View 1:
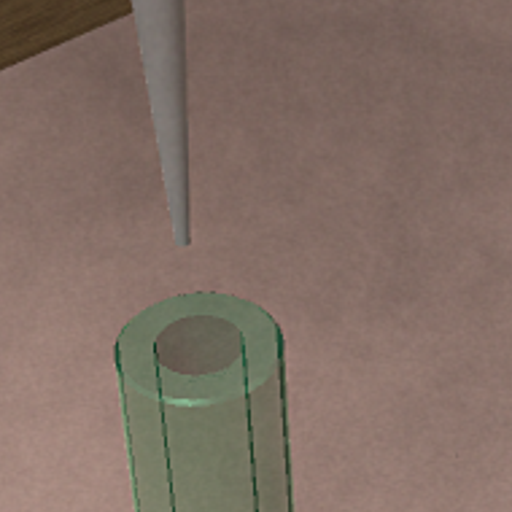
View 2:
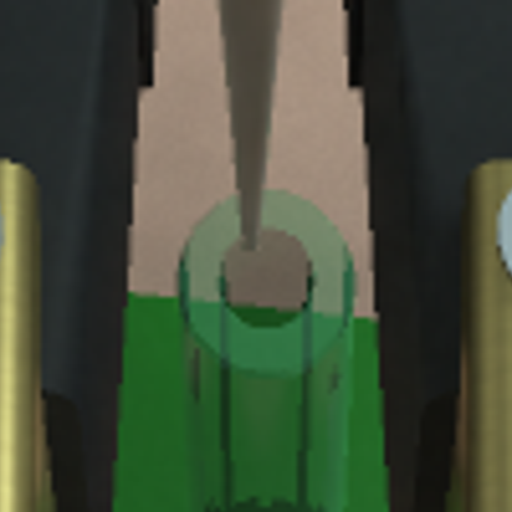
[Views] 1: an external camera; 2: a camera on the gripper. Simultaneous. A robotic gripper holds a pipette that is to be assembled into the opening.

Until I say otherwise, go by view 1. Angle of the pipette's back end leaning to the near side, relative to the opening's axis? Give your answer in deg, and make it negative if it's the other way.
0

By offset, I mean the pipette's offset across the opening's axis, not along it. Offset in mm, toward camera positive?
-3 mm
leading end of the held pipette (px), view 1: (182, 242)
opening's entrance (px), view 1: (199, 344)
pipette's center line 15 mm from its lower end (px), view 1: (168, 103)
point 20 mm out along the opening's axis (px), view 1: (181, 168)
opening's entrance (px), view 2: (266, 276)
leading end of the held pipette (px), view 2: (250, 241)
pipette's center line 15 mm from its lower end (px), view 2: (250, 124)
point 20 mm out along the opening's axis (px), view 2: (267, 128)
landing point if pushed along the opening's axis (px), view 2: (250, 310)
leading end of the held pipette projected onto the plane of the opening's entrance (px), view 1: (191, 324)
